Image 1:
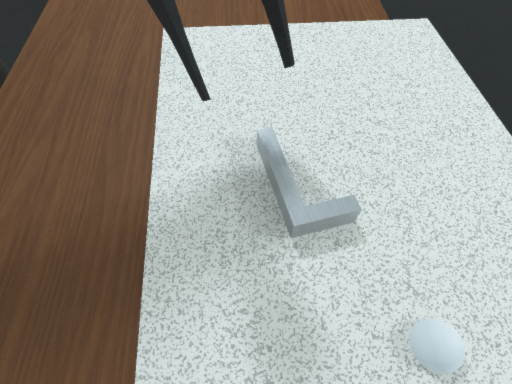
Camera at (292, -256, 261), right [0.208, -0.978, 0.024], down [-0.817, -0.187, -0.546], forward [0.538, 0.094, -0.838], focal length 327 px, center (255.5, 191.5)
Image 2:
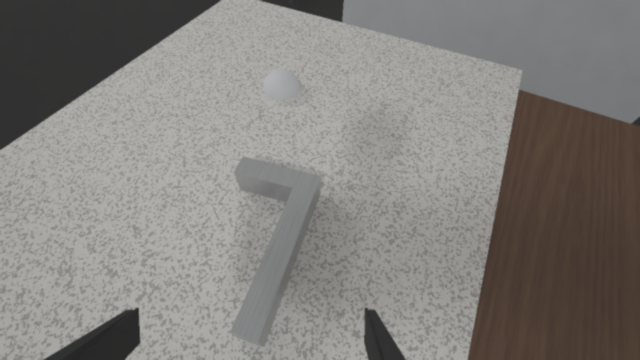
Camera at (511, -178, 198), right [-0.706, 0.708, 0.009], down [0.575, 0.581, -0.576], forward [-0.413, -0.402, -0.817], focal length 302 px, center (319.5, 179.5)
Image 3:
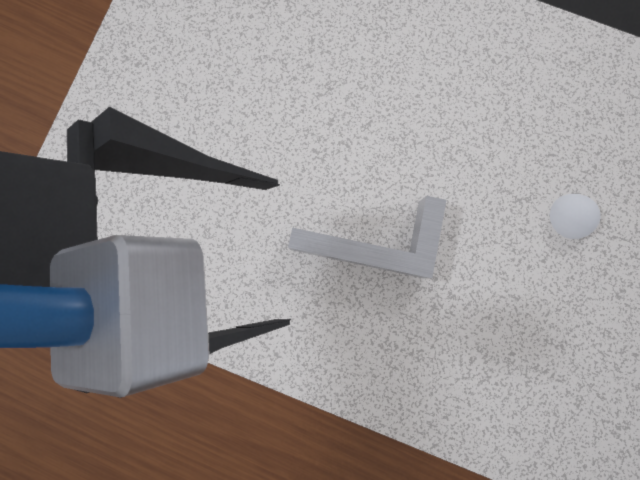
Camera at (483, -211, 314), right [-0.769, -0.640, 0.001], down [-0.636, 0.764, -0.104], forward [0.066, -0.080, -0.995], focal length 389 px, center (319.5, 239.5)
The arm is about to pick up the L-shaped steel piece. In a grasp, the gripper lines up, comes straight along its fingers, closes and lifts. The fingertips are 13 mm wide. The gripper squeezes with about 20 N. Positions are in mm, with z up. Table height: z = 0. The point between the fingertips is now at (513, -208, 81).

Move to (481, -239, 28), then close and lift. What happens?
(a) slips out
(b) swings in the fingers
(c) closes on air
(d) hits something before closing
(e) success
c
